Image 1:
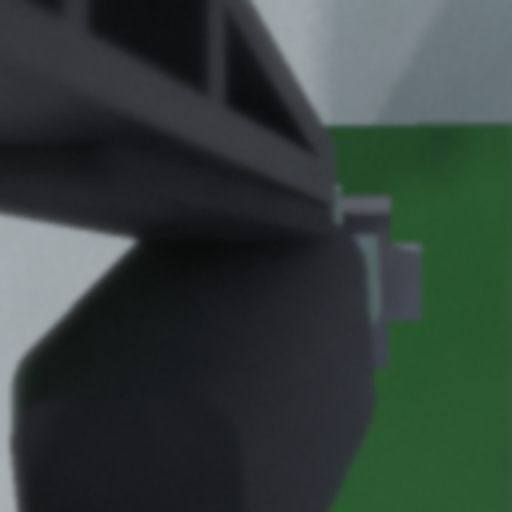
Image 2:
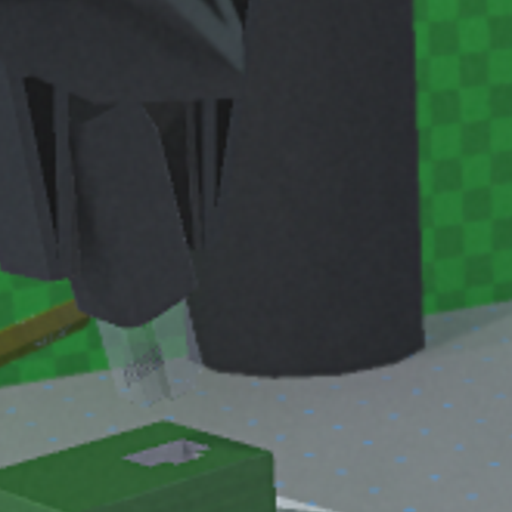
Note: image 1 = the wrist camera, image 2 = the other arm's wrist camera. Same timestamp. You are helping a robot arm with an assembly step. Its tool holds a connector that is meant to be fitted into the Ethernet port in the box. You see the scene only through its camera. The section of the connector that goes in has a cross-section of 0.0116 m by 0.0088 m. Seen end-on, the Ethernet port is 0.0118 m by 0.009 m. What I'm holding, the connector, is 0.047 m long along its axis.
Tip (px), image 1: (296, 273)
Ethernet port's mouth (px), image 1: (342, 282)
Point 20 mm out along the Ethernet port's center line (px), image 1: (255, 266)
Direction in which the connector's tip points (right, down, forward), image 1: [0.13, -0.30, 0.95]
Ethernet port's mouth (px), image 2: (166, 452)
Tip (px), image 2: (161, 383)
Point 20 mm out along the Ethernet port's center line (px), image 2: (157, 324)
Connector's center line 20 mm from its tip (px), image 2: (129, 269)
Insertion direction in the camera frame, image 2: [0.05, 0.96, 0.29]
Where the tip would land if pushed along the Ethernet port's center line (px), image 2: (166, 452)
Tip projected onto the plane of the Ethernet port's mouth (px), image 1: (341, 281)
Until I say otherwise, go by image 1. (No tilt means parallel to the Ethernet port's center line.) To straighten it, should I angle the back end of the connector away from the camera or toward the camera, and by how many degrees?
Away from the camera, 9.6 degrees
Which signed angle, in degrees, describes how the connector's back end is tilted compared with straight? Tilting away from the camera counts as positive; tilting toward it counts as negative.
-9.6°
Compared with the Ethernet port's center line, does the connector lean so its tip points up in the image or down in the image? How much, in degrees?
15.9° up
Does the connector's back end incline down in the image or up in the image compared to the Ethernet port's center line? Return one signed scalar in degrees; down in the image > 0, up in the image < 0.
15.9
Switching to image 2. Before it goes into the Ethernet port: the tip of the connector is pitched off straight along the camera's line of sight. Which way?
Away from the lens
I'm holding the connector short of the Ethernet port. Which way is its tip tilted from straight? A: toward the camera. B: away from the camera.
B
